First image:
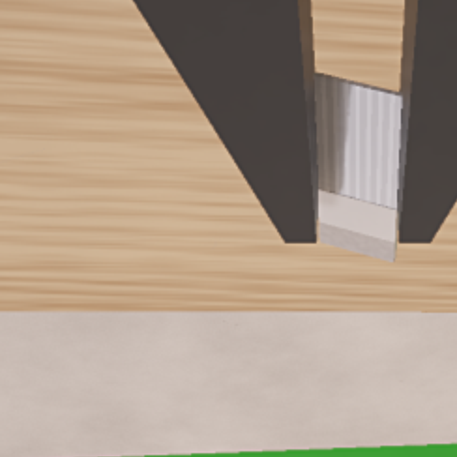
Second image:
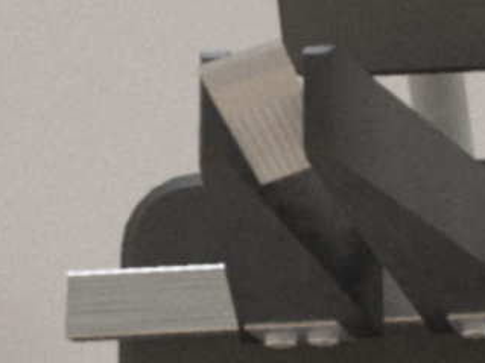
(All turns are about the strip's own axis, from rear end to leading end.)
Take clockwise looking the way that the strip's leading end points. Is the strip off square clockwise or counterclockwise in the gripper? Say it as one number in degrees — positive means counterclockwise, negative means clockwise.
-20
